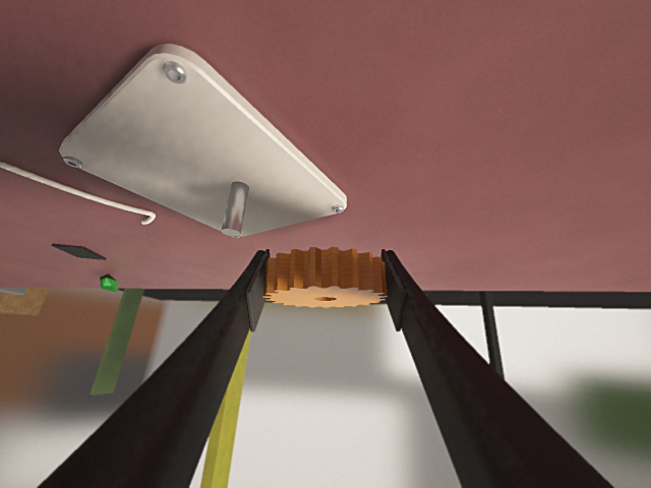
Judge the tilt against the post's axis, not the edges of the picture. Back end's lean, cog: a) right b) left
a

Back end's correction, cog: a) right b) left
b

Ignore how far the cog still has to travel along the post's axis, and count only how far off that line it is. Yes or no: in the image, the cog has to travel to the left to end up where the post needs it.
Yes

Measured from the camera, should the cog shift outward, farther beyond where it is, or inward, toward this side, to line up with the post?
Inward
